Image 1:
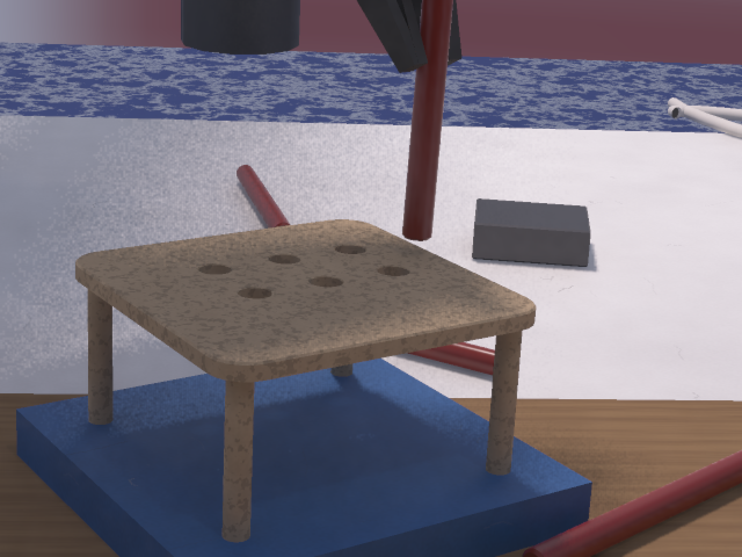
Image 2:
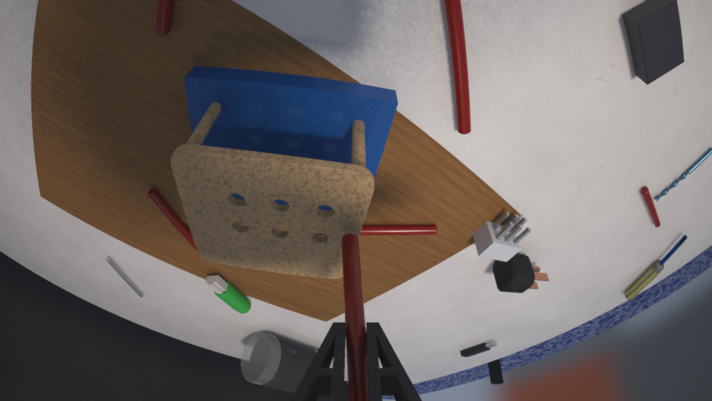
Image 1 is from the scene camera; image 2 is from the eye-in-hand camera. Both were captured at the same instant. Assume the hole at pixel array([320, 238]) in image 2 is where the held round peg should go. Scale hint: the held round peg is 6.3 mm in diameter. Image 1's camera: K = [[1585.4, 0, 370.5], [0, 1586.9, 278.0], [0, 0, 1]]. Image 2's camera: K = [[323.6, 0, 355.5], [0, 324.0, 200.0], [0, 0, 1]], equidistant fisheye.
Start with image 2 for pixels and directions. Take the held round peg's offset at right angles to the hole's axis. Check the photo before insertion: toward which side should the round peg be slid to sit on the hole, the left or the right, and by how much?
The left, 11.3 mm
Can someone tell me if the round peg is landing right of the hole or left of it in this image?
It's landing right of it.
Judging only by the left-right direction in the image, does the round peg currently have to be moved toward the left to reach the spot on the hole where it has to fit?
Yes
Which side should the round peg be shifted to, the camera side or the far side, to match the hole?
The far side, 6.1 mm.
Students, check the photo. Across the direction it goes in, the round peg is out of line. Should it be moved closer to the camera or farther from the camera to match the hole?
Farther
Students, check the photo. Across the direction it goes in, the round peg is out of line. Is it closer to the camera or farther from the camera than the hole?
Closer
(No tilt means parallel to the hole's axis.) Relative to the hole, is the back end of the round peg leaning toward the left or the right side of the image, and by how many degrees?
Toward the right side, 3 degrees
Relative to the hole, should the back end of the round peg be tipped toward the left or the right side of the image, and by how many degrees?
Toward the left side, 3 degrees
